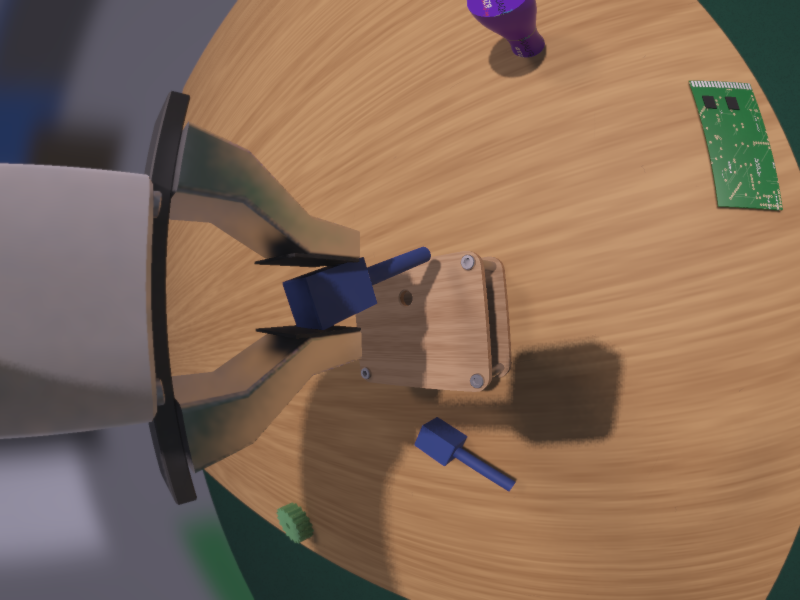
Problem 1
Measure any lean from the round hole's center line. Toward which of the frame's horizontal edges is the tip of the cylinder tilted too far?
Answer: Toward the top edge

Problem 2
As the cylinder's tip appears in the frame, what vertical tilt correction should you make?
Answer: Tip tilted down

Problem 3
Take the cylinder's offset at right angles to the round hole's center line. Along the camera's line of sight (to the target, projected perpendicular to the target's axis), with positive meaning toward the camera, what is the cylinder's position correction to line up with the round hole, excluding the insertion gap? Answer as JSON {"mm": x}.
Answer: {"mm": -19.8}

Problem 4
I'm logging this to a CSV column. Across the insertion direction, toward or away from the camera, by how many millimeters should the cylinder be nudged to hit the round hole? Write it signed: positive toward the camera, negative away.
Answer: -19.8

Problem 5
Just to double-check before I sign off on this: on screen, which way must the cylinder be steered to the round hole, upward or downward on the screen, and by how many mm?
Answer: Downward, 21.0 mm

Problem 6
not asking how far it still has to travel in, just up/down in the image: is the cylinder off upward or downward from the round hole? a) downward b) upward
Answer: b

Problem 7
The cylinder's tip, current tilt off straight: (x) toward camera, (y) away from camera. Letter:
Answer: x

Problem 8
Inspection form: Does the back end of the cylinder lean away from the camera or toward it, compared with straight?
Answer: The back end leans 4.2° away from the camera.

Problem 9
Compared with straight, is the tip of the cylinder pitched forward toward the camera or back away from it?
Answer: The tip is pitched forward toward the camera.
